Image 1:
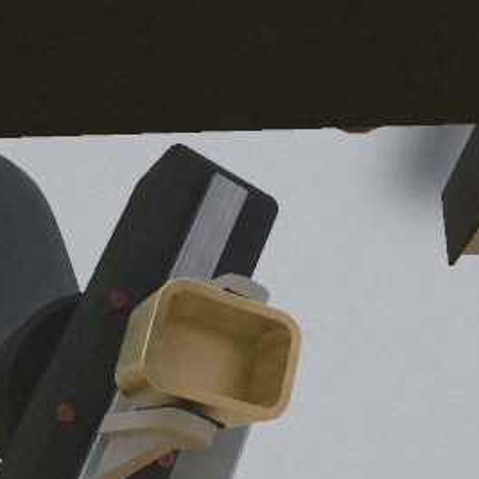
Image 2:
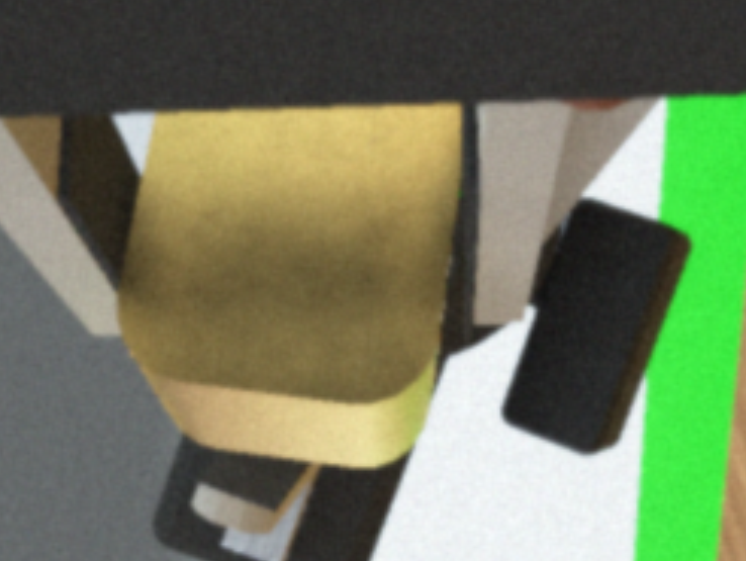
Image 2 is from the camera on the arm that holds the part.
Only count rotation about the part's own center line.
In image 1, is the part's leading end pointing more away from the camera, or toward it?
Toward

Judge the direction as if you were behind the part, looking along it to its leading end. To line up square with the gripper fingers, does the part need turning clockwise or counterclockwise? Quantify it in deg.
Counterclockwise, 9°

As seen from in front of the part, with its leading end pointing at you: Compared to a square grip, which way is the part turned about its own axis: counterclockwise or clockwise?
Counterclockwise

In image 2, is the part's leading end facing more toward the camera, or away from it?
Away

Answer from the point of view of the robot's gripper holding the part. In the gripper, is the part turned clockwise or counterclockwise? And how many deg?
Clockwise, 9°

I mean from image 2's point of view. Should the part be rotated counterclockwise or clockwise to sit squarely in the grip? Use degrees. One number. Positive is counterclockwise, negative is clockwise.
9
